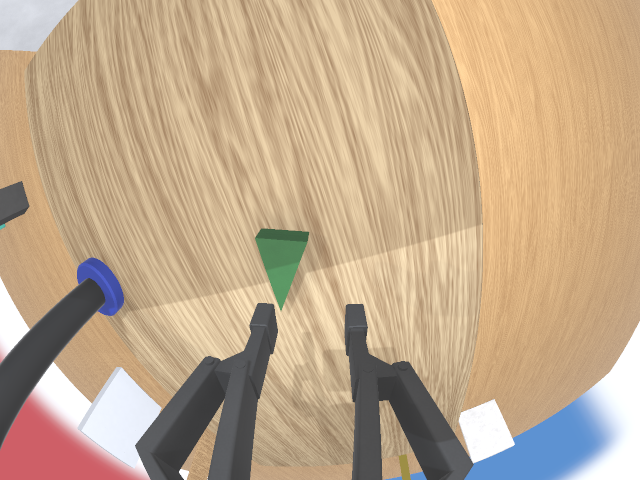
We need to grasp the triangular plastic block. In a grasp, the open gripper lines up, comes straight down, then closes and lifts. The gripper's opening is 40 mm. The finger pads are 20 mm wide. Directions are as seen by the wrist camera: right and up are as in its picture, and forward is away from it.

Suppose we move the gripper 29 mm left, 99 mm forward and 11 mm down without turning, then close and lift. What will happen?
It's held firmly, and lifts cleanly.

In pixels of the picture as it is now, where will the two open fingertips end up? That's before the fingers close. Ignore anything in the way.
(265, 297) and (305, 298)
